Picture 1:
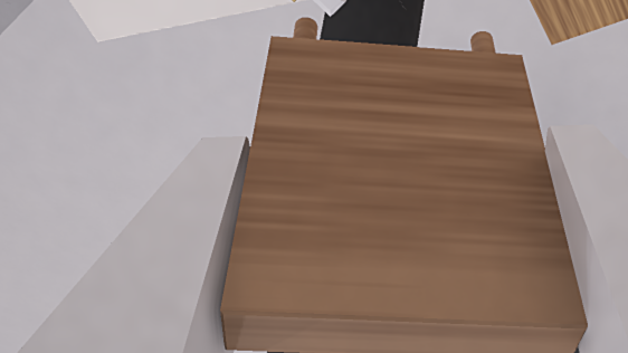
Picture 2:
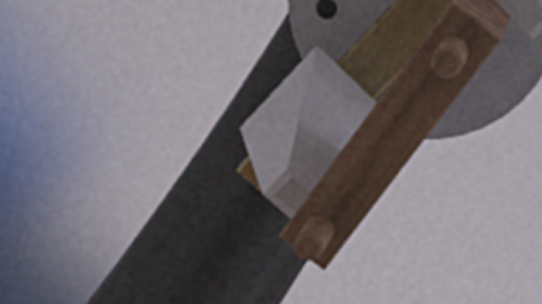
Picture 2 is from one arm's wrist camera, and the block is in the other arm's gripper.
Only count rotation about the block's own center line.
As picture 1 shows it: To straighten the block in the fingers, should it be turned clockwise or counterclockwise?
Counterclockwise

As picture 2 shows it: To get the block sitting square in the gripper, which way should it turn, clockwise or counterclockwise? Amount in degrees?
Clockwise, 8 degrees

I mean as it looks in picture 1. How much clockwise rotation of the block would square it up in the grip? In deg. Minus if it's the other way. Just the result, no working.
-8
